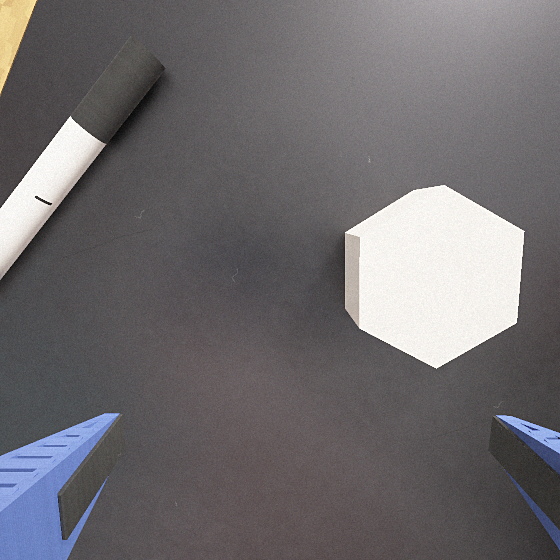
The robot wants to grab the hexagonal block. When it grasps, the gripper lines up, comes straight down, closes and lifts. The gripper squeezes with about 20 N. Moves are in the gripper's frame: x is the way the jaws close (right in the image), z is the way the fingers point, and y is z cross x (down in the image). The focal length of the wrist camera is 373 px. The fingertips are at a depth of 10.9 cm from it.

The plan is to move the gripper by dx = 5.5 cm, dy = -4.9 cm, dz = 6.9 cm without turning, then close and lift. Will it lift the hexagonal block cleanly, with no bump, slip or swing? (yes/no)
yes

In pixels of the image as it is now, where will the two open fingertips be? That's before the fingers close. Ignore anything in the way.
[300, 244] and [535, 247]

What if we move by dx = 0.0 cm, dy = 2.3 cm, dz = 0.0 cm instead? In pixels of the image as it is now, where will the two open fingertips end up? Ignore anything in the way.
[129, 501] and [481, 502]

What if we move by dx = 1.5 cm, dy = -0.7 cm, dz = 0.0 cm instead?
[175, 410] and [544, 412]

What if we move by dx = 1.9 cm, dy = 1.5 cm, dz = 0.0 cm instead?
[190, 476] and [545, 477]

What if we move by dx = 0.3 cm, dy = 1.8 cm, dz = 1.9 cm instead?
[158, 447] and [462, 448]

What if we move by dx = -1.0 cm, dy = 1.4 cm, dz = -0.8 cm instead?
[79, 493] and [463, 494]

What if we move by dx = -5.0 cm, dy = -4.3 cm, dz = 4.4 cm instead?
[33, 262] and [310, 265]

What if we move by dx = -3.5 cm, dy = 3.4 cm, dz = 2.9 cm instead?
[68, 467] and [347, 468]

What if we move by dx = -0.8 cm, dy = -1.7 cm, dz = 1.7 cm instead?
[116, 355] and [442, 357]
